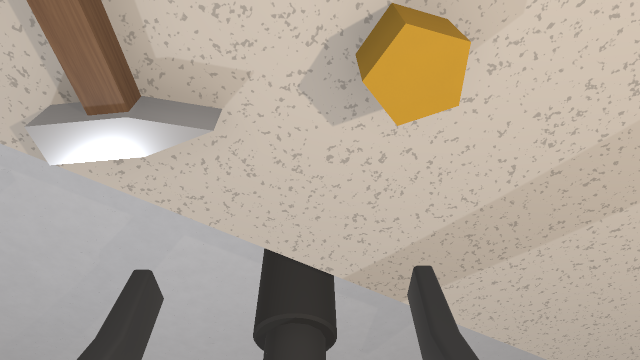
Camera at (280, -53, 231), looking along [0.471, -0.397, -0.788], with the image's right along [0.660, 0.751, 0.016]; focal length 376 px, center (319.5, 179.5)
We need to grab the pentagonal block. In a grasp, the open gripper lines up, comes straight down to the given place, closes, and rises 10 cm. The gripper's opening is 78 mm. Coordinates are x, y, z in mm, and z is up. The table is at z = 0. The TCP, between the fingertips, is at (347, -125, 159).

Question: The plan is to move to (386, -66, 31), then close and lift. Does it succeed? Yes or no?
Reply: Yes

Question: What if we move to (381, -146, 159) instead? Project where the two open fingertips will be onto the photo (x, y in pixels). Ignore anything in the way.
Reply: (205, 350) and (413, 346)

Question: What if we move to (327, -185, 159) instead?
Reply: (10, 332) and (234, 328)

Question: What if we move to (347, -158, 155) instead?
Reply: (108, 314) and (329, 310)
